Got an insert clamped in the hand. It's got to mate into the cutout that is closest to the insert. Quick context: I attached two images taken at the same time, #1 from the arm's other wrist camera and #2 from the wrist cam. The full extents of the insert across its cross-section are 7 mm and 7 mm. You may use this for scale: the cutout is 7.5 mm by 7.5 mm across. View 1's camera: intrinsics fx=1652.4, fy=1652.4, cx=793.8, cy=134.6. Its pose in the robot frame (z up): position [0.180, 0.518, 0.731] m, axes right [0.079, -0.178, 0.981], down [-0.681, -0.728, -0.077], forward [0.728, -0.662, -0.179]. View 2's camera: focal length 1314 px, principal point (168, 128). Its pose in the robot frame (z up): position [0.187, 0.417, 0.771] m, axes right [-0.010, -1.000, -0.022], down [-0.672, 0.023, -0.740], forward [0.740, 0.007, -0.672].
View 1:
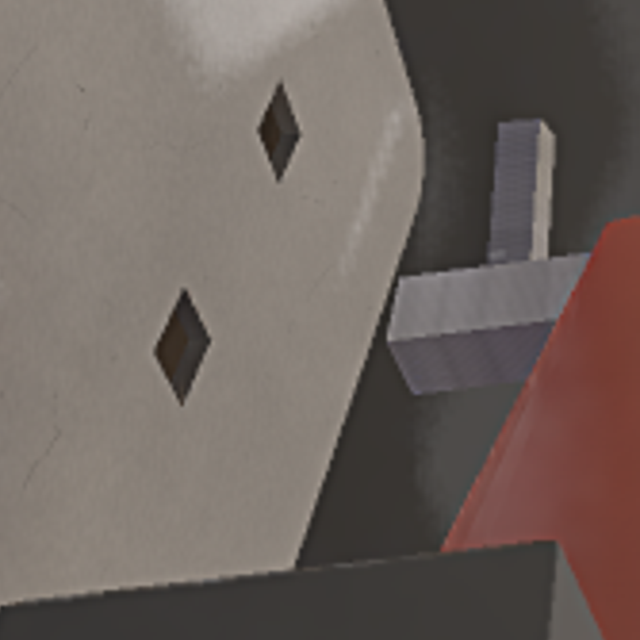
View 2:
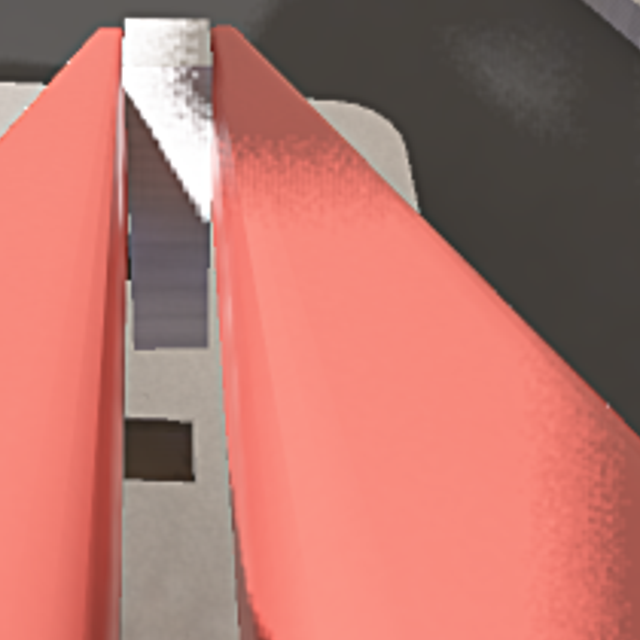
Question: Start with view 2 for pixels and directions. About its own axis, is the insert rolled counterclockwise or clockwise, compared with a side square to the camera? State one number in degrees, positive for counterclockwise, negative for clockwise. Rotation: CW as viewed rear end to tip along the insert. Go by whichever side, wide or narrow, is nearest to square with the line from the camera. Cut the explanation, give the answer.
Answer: 0.4

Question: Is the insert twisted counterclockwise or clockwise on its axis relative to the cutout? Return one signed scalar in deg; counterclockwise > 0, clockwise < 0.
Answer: 0.0

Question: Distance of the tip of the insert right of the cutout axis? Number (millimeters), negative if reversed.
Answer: -0.5

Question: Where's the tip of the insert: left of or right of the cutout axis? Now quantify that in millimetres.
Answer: left, 0.5 mm

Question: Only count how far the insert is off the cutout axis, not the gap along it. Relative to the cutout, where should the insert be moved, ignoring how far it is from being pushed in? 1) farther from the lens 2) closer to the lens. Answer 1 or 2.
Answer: 2

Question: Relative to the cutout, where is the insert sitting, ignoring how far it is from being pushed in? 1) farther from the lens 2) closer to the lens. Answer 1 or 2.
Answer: 1

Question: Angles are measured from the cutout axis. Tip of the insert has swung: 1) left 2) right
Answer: 2

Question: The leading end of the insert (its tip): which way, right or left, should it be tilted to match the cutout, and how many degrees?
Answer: Left, 5.8°

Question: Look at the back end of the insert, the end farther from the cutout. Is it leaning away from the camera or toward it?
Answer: Away
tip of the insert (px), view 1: (406, 336)
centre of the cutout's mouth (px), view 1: (185, 346)
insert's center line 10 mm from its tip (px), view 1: (520, 321)
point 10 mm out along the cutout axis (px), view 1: (297, 347)
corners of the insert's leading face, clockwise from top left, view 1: (399, 277), (425, 331), (413, 394), (386, 341)
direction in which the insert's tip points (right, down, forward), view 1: [-0.99, 0.14, 0.10]
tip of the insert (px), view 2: (170, 322)
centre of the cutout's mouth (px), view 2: (158, 449)
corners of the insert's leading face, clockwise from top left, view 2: (134, 297), (205, 296), (208, 348), (133, 350)
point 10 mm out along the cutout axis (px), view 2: (166, 391)
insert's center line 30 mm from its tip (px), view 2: (167, 62)
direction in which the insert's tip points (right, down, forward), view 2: [0.01, 0.80, 0.59]
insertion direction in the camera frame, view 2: [-0.08, 0.74, 0.67]
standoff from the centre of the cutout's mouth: 19.4 mm
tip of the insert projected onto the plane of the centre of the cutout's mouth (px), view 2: (155, 439)
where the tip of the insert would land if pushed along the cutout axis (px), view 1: (188, 333)
